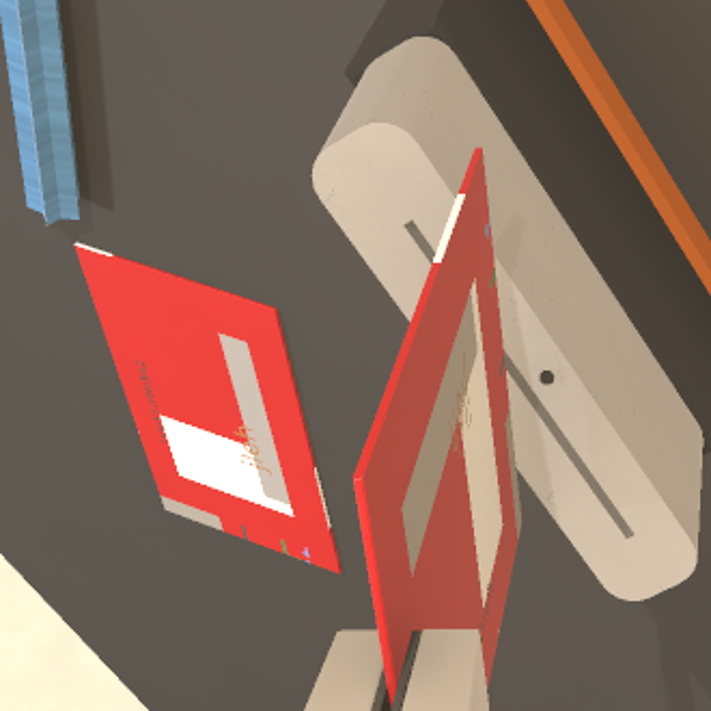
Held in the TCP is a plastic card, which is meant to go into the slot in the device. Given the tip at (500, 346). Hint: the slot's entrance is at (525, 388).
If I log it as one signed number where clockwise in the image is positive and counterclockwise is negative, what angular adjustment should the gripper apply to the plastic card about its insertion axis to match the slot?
-29°
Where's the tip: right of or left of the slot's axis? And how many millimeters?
5 mm left
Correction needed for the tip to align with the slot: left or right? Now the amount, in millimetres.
5 mm right
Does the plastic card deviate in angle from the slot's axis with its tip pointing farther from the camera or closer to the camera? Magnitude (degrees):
1 deg farther
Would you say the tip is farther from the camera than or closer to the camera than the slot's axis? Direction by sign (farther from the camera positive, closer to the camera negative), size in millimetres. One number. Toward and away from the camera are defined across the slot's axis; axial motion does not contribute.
-6
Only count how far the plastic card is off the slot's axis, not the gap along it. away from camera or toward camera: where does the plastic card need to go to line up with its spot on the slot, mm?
away from camera, 6 mm
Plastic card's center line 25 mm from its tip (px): (477, 432)
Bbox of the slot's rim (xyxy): [407, 225, 631, 534]
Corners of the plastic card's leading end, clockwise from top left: (476, 157), (483, 157), (521, 513), (514, 513)
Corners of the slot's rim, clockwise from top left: (407, 230), (416, 225), (631, 530), (623, 534)
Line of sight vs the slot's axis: 27 deg
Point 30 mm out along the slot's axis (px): (500, 497)
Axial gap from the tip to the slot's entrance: 2 mm
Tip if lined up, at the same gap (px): (523, 396)
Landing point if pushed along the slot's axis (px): (502, 338)
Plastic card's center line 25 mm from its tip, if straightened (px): (477, 434)
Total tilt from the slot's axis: 1 deg
